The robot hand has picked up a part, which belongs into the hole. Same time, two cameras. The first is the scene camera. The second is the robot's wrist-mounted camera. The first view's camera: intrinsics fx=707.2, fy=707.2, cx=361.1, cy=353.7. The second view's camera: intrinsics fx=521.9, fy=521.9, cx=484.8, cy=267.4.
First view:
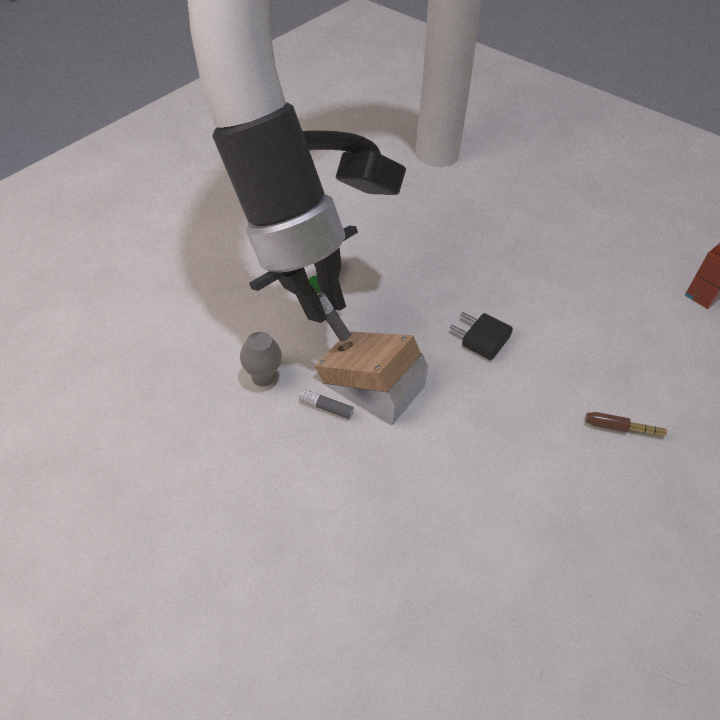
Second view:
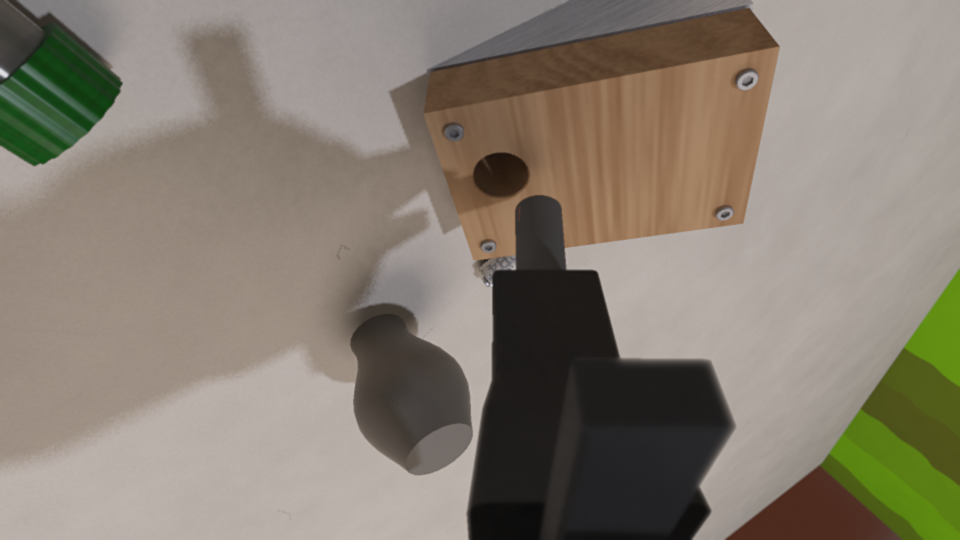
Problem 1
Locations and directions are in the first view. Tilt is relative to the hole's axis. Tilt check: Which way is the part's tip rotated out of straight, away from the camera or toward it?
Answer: The tip is rotated 2° away from the camera.
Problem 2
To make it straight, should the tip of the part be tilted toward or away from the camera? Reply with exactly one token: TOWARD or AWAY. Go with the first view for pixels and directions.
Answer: TOWARD
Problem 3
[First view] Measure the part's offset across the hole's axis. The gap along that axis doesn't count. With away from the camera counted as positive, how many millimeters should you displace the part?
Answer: 7.8 mm
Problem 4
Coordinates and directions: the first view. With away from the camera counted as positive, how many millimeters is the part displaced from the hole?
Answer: -7.8 mm
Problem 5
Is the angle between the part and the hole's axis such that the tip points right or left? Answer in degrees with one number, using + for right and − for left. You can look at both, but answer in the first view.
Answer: 6
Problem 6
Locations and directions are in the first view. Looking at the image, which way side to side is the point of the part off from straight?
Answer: Right
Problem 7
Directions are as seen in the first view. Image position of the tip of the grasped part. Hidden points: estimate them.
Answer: x=345, y=337
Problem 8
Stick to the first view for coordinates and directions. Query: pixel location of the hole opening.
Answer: x=345, y=346
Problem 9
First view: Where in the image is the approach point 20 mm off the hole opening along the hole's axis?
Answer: x=335, y=326
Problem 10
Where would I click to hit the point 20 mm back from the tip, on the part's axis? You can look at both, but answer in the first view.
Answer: x=333, y=318
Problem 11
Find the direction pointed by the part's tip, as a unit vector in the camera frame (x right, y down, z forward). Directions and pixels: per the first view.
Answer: [0.47, 0.72, 0.51]
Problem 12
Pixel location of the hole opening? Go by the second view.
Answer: x=500, y=176
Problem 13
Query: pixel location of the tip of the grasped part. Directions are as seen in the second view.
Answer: x=538, y=209
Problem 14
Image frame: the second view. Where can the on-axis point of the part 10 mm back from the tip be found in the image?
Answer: x=539, y=244
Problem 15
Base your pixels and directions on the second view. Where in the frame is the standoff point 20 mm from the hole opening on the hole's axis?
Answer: x=501, y=234
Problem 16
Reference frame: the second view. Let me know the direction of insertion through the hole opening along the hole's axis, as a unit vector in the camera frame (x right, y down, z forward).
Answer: [0.01, -0.74, 0.67]
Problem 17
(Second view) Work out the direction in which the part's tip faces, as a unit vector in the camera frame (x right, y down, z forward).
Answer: [0.03, -0.82, 0.58]
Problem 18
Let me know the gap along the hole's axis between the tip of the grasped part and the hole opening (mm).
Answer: 11.4
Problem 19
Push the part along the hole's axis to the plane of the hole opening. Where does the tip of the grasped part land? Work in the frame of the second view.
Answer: x=535, y=178
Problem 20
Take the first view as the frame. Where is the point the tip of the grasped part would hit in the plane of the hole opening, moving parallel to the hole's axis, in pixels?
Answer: x=350, y=348
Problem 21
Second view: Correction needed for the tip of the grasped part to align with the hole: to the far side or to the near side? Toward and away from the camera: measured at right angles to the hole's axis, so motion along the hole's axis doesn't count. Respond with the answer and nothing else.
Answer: near side
